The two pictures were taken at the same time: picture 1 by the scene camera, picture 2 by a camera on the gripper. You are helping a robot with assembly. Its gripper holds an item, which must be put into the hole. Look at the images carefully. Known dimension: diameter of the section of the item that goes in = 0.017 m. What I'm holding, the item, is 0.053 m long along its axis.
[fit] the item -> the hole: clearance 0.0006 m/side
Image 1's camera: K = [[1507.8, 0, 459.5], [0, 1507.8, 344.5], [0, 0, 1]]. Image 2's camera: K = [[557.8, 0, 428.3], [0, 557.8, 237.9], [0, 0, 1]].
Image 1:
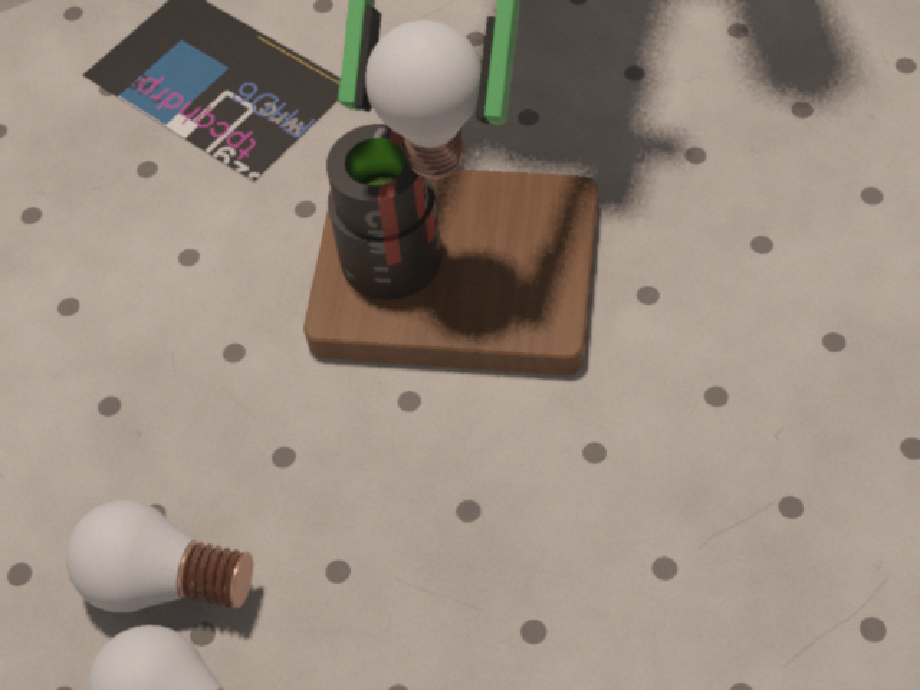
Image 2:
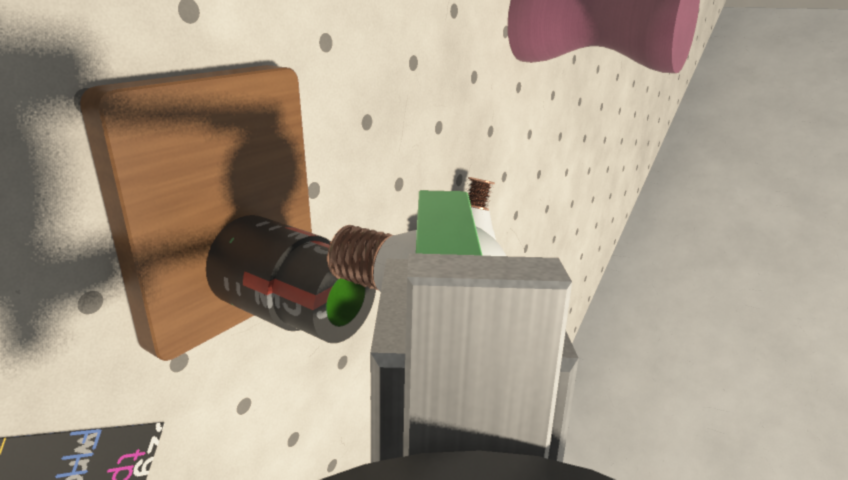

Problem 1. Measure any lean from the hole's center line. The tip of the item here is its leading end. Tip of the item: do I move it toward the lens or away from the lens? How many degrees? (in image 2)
Away from the lens, 4°

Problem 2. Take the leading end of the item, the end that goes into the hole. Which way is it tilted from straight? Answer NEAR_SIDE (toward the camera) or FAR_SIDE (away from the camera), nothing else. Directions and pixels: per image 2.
NEAR_SIDE

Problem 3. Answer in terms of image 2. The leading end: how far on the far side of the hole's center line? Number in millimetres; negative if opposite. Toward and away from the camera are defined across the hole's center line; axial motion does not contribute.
-12.0

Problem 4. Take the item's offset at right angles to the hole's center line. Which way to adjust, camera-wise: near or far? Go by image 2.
Far.

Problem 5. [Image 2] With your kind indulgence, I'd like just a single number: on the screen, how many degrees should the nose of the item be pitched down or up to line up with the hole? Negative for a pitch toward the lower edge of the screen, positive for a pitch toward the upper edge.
+3°

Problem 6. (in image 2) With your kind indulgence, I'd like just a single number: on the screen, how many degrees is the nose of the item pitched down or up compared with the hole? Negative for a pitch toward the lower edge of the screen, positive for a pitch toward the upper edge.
-3°
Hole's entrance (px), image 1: (374, 161)
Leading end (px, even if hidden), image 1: (435, 156)
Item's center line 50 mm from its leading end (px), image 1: (419, 49)
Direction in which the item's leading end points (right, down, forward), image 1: [0.07, 0.46, 0.88]
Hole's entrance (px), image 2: (346, 299)
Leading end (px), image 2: (344, 250)
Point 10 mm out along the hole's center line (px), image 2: (370, 308)
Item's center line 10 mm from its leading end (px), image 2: (371, 258)
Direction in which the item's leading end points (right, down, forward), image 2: [-0.86, -0.21, 0.46]
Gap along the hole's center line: 1.9 mm
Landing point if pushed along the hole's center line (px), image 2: (339, 249)
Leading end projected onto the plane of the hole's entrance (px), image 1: (435, 160)
